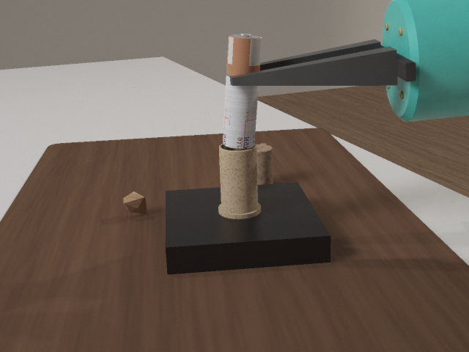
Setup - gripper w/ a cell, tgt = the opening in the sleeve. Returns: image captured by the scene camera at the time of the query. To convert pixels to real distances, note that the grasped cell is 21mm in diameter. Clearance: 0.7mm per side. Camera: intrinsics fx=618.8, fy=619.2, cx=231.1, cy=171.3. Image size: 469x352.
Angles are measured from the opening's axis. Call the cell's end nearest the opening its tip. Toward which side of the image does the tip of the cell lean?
Left
